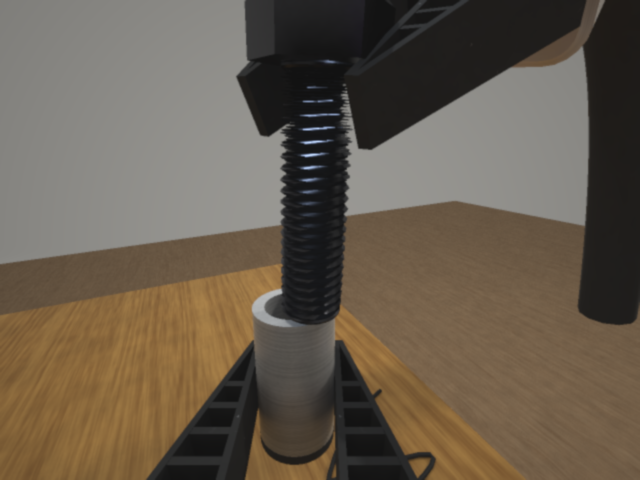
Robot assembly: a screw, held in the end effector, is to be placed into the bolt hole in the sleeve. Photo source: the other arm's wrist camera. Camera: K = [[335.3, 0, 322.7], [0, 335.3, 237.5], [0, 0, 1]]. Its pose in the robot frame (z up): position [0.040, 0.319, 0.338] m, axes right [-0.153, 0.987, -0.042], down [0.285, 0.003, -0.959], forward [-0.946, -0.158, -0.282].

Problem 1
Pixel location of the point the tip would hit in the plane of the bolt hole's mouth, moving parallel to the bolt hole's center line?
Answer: (311, 313)
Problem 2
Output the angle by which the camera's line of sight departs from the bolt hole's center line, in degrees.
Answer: 62.3°
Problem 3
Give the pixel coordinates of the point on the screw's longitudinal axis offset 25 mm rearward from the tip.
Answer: (313, 219)
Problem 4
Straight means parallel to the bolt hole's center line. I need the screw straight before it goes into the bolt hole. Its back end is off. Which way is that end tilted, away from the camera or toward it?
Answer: Toward the camera.
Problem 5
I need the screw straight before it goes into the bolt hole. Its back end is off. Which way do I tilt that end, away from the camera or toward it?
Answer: Away from the camera.
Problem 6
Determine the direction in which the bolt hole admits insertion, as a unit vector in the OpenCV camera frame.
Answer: [0.00, 0.96, 0.28]
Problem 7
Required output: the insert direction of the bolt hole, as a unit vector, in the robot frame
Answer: [0.00, -0.04, -1.00]
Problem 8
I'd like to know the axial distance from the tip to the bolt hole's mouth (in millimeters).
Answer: 1.5 mm
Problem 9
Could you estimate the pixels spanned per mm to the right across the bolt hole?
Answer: 3.6
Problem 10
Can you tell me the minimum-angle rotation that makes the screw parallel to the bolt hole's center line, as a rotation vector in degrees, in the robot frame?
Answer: [3, -5, 0]
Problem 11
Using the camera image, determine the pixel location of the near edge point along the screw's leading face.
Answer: (312, 325)
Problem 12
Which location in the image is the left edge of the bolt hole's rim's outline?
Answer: (264, 305)
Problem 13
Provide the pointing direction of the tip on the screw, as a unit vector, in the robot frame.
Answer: [-0.09, -0.10, -0.99]
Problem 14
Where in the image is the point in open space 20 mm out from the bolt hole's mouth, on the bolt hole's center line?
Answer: (292, 236)
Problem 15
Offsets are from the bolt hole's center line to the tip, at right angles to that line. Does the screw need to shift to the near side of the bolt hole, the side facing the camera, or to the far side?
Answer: far
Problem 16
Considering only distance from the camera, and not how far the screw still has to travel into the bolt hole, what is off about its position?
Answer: It is too close to the camera
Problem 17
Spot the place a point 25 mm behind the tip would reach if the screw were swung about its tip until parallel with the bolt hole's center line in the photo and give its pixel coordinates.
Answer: (310, 216)
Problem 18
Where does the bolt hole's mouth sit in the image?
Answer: (293, 304)
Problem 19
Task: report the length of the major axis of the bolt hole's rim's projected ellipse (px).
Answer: 59 px
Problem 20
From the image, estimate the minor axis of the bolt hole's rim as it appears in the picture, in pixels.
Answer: 28 px
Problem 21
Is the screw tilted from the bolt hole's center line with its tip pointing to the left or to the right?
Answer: left
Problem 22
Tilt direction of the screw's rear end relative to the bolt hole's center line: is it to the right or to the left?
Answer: right
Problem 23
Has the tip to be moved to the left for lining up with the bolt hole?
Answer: yes
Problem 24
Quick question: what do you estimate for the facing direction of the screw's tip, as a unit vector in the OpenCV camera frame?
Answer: [-0.04, 0.93, 0.38]
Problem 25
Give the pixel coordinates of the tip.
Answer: (311, 308)
